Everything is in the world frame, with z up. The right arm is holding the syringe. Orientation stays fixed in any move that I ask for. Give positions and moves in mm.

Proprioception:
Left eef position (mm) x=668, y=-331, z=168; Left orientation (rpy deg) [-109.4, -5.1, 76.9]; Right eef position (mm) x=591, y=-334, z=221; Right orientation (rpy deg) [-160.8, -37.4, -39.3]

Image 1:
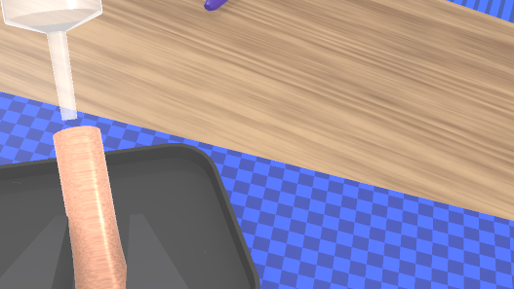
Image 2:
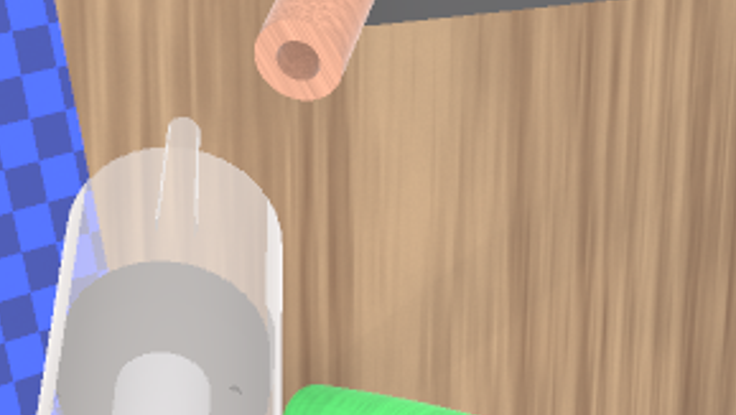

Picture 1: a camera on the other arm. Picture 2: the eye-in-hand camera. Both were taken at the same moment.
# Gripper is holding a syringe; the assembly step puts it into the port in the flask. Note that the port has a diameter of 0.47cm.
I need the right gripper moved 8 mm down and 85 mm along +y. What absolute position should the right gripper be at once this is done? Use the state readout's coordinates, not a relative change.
x=591, y=-249, z=213
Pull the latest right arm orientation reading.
[-160.8, -37.4, -39.3]
